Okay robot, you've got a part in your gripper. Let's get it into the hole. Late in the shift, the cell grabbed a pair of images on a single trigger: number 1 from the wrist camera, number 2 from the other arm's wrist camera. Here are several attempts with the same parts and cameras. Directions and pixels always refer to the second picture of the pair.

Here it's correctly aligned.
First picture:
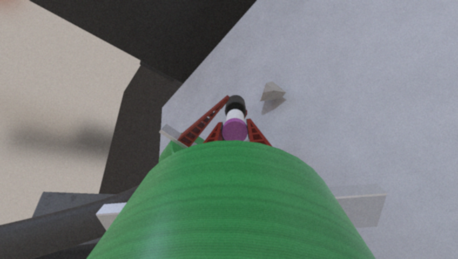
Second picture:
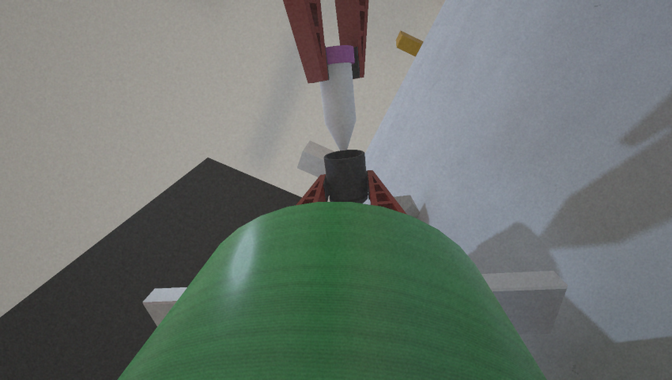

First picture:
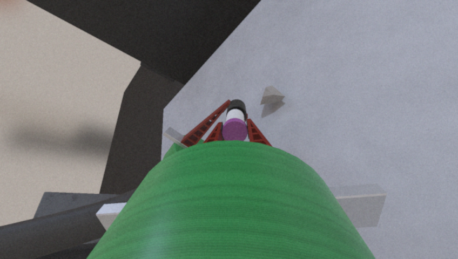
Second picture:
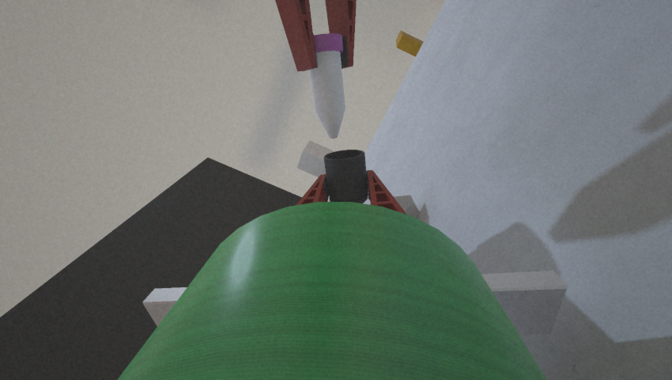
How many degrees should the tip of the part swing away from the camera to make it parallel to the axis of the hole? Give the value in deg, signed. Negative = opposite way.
0
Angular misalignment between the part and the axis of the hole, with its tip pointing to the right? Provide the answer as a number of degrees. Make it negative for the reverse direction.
0
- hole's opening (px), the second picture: [344, 154]

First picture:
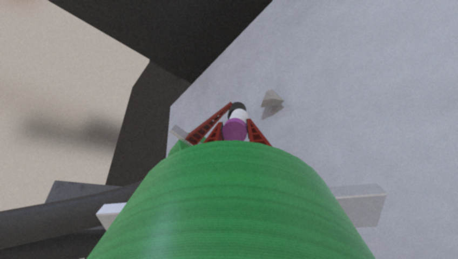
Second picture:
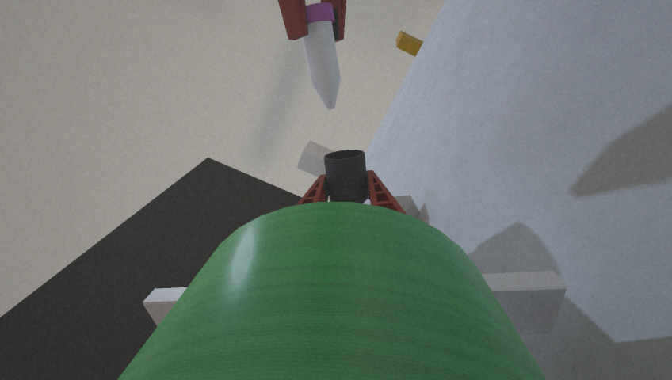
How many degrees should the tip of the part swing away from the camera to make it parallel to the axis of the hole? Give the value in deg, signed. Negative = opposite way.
-4
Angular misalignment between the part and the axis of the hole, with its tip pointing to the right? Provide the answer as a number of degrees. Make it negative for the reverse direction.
4
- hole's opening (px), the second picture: [344, 154]

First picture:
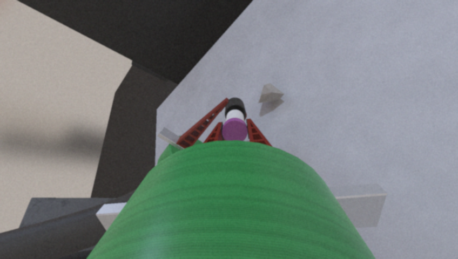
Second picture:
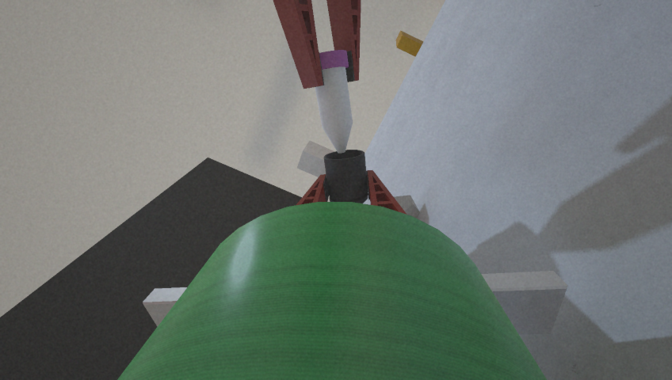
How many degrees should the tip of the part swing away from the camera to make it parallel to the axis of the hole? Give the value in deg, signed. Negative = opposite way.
0
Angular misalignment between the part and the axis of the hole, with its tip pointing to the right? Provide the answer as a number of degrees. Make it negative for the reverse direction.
2
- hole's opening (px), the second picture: [344, 154]

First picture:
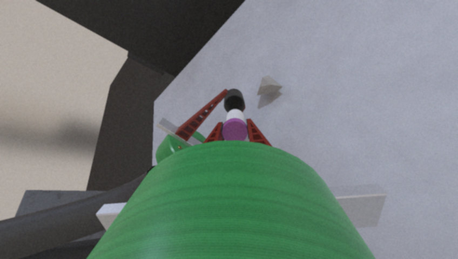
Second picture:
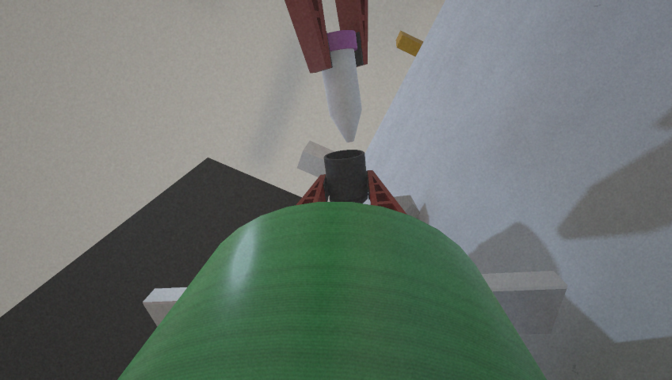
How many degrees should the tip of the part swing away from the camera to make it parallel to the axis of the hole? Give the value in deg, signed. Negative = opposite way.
0
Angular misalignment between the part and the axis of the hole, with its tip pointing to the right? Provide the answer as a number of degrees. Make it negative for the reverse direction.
3
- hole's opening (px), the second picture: [344, 154]
